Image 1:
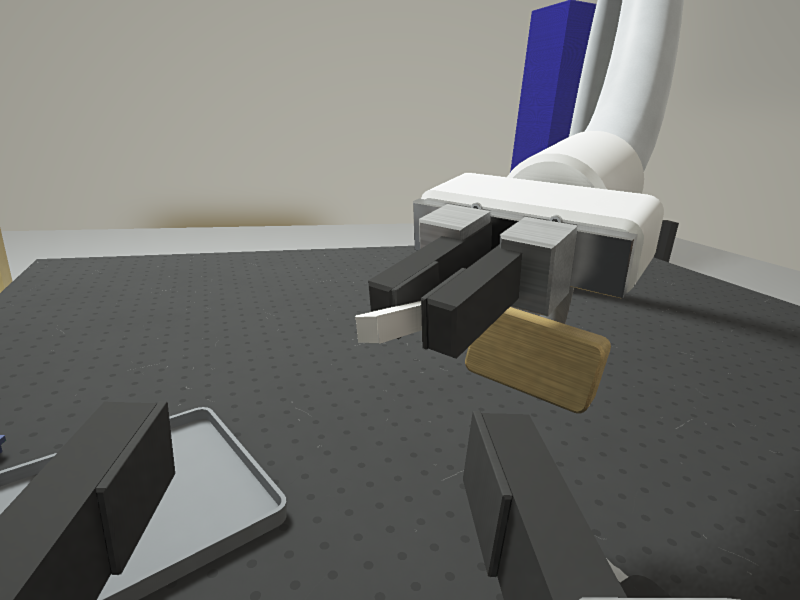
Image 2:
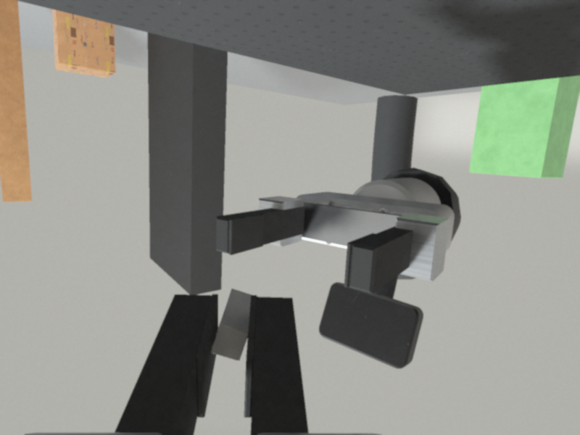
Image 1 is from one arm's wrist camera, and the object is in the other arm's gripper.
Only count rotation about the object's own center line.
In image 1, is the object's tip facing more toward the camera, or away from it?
Toward
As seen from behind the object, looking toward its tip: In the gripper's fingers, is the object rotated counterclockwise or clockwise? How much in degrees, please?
Clockwise, 16°
